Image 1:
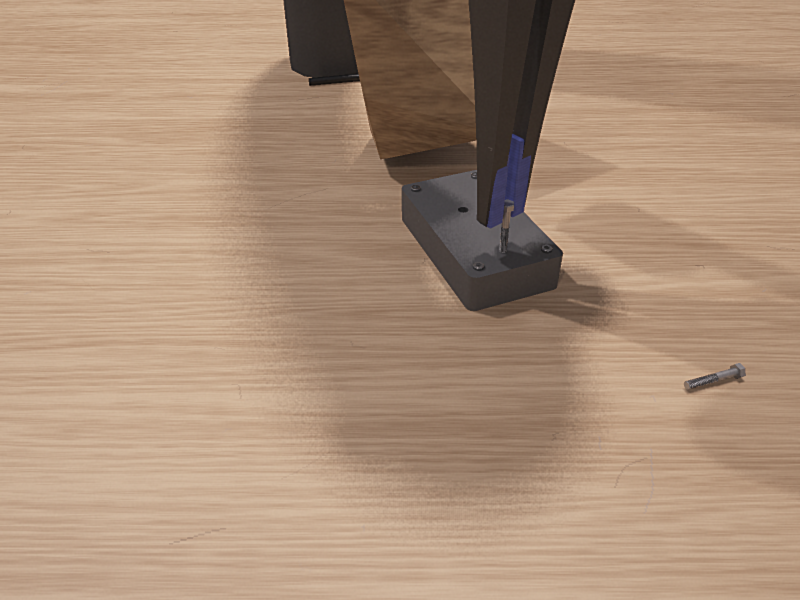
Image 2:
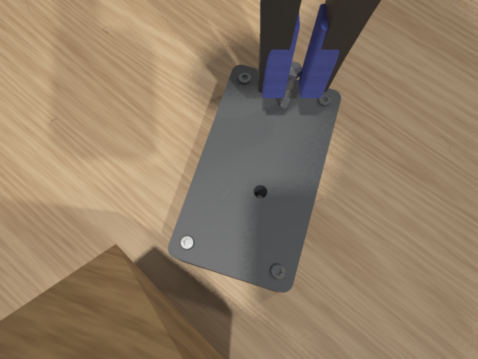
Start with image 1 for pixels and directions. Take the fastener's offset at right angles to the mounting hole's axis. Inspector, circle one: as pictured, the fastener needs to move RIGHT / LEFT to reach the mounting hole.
Left

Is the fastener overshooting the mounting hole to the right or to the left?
right

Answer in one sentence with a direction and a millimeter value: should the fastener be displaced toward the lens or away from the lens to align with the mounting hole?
It should be displaced 27.5 mm away from the lens.
